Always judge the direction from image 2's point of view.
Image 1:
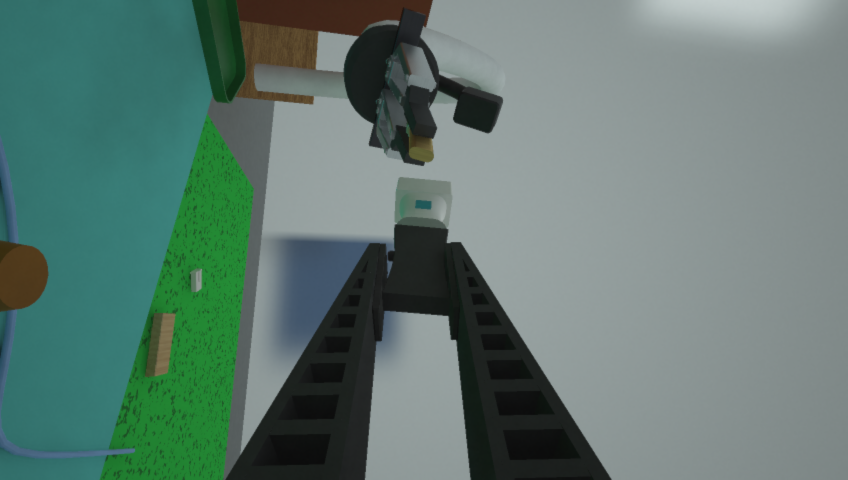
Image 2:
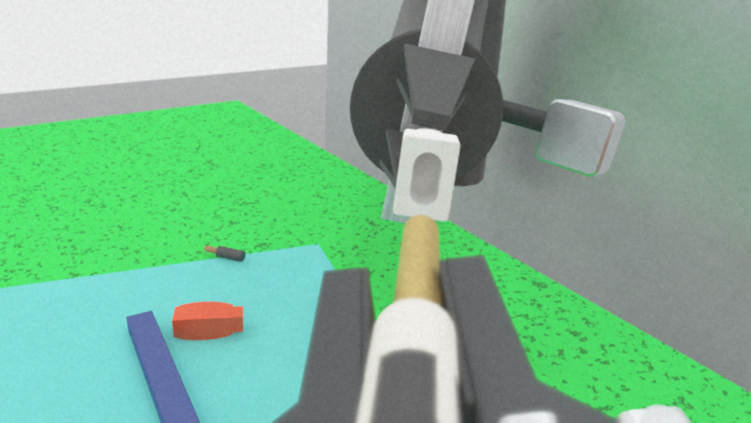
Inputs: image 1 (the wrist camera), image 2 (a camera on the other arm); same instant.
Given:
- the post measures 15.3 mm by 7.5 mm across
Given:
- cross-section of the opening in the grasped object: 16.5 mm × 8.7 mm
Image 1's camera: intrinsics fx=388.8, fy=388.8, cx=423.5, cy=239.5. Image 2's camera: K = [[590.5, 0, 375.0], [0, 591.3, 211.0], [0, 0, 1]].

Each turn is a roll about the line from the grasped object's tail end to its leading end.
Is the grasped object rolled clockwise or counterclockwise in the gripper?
Counterclockwise
